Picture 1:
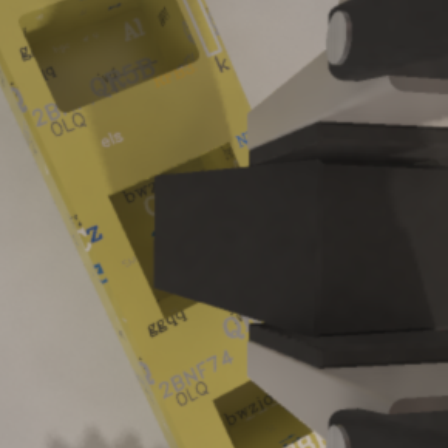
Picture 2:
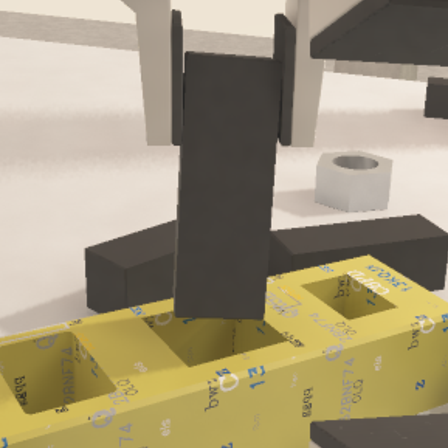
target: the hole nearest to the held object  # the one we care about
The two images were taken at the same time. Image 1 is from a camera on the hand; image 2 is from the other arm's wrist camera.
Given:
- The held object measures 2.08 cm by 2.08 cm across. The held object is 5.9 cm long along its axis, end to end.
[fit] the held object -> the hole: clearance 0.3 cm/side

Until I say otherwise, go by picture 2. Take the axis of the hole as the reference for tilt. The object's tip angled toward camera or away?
toward

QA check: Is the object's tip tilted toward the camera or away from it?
The tip is tilted 9.2° toward the camera.

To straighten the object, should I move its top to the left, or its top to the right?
Top to the left

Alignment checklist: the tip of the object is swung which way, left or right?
left

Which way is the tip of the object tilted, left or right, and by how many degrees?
Left, 2.3 degrees
